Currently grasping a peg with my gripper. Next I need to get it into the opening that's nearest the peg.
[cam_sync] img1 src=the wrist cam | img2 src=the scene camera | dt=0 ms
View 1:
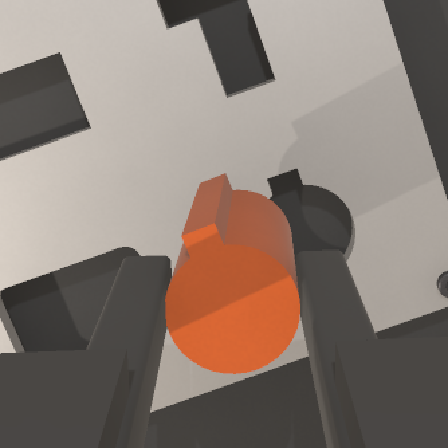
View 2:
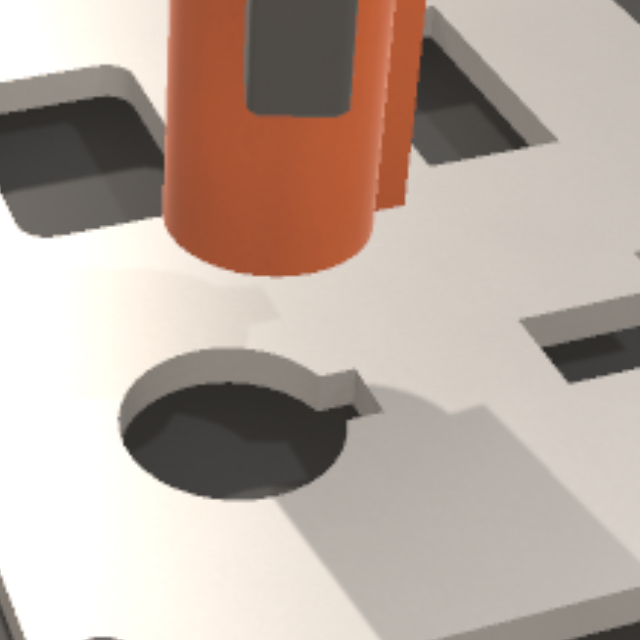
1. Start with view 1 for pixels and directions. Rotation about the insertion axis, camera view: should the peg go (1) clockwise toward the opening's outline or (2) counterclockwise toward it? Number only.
1
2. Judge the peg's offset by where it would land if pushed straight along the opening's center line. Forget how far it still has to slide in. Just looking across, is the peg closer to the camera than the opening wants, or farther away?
closer
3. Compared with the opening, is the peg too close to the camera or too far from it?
Too close
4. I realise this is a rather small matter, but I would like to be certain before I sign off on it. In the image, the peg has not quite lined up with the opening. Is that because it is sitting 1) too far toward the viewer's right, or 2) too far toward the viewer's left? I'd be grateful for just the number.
2
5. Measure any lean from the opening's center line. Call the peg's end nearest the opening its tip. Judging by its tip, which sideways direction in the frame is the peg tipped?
Right
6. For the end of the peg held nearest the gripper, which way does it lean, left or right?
left
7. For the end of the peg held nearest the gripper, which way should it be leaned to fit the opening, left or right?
right
